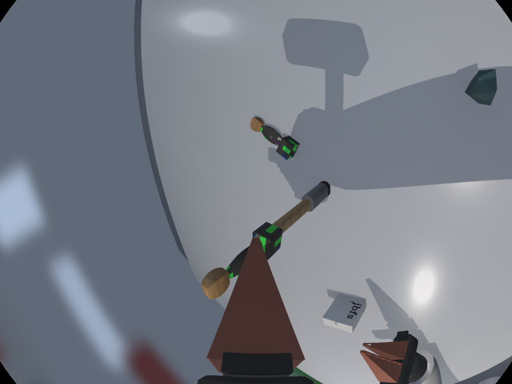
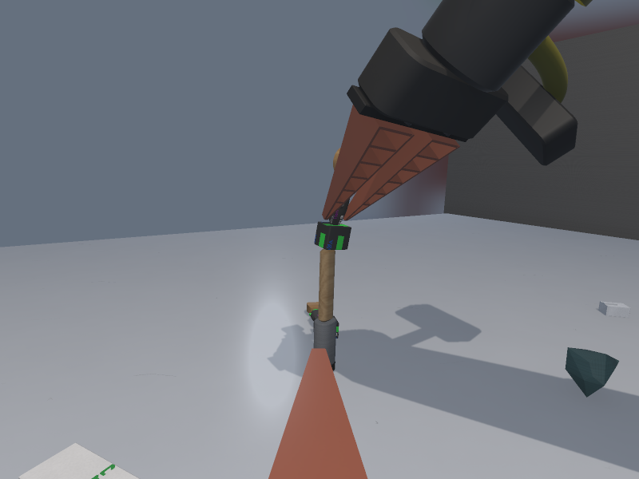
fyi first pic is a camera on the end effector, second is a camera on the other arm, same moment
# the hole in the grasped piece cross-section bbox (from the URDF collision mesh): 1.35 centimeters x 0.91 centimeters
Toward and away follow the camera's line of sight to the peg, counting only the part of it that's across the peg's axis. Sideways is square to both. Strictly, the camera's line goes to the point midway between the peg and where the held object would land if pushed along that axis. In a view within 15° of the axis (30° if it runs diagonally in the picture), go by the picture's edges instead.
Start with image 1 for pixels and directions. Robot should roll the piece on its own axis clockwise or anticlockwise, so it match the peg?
anticlockwise

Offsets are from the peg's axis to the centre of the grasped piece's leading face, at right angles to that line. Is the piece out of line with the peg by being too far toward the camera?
Yes

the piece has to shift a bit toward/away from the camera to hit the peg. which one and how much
away, 1.9 mm

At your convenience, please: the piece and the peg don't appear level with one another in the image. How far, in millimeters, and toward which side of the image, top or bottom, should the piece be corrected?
Toward the top, 1.8 mm

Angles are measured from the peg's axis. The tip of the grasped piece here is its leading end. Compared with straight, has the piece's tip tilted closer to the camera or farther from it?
Farther from the camera.

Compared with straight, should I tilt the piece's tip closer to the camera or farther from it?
Closer to the camera.

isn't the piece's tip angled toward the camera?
no
